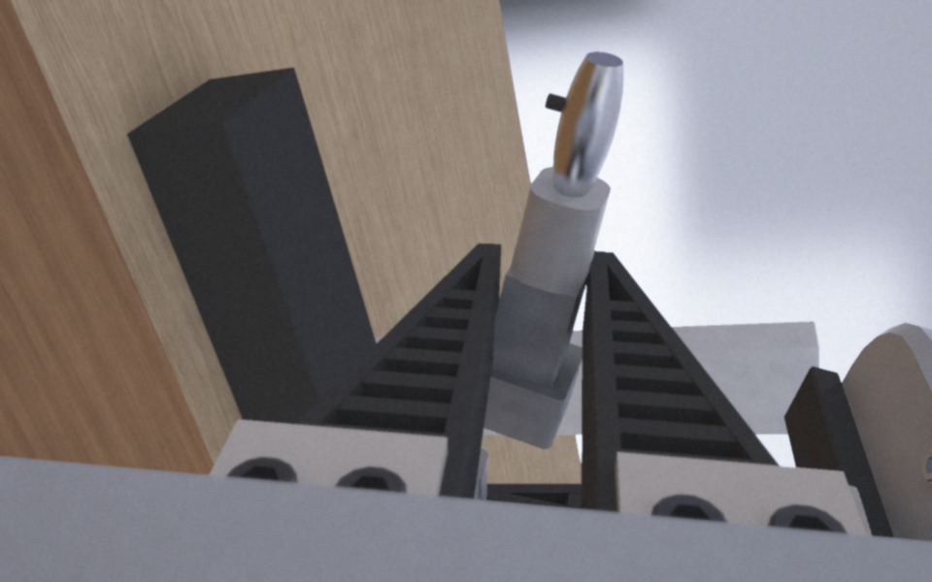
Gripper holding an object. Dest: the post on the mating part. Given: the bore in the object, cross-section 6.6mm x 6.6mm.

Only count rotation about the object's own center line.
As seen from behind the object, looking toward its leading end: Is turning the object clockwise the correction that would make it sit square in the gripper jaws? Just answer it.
No
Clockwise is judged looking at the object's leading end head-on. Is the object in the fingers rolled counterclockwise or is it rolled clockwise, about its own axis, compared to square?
Counterclockwise
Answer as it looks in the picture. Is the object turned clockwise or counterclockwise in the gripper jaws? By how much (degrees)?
Clockwise, 12.4 deg
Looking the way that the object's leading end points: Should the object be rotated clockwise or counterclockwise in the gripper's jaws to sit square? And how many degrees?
Counterclockwise, 12.4 deg
